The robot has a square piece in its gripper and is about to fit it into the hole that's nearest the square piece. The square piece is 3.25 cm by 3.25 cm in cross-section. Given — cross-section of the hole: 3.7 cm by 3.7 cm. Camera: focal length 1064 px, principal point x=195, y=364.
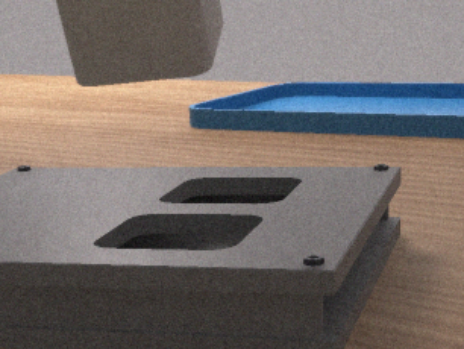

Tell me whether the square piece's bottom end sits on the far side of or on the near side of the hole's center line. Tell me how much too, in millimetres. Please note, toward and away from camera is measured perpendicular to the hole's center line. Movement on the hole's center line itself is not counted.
1.8 mm to the far side

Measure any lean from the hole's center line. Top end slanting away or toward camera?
toward

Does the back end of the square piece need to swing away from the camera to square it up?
Yes

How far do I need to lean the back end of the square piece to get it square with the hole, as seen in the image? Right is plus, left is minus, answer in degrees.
7°

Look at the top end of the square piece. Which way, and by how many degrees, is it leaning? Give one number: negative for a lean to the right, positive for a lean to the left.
+7°

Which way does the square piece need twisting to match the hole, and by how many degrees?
Clockwise, 7°

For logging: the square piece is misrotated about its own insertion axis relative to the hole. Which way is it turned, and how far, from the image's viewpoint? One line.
counterclockwise 7 degrees

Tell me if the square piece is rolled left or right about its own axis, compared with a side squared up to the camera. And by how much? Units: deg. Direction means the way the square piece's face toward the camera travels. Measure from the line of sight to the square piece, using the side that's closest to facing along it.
14° left
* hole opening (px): x=180, y=230
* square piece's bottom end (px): x=151, y=50
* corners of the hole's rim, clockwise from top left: x=84, y=247, x=136, y=213, x=268, y=214, x=231, y=250
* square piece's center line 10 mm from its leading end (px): x=143, y=10
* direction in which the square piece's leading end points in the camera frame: [0.17, 0.75, 0.64]
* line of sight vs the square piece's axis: 67°
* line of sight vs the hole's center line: 77°
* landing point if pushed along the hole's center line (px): x=164, y=229
